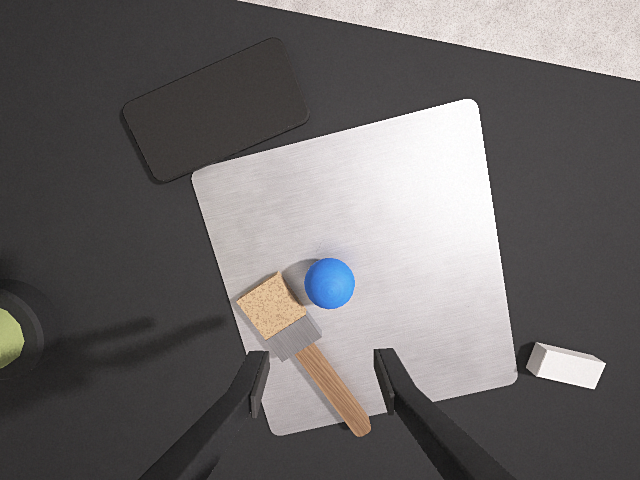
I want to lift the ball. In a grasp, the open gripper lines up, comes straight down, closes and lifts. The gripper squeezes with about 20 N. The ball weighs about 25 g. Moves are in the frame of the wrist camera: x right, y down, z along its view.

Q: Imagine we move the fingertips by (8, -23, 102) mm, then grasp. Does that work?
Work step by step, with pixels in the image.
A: Open fingertips: (299, 282) and (360, 281)
Their height above the table: 26 mm
Way in: clear.
The fingers overlap it by 17 mm from their tips.
Width at the pads: 41 mm
Once gripped, the pads press on it about 10° from head-on.
Weight: about 25 g
Center of mass: (329, 283), 3 mm horizontally from the middle of where it's gripped
The pads can hold that.
Answer: Yes

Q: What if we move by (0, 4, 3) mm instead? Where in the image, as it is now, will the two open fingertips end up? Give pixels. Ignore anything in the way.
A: (270, 364) and (372, 362)

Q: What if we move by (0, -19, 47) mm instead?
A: (281, 301) and (360, 299)
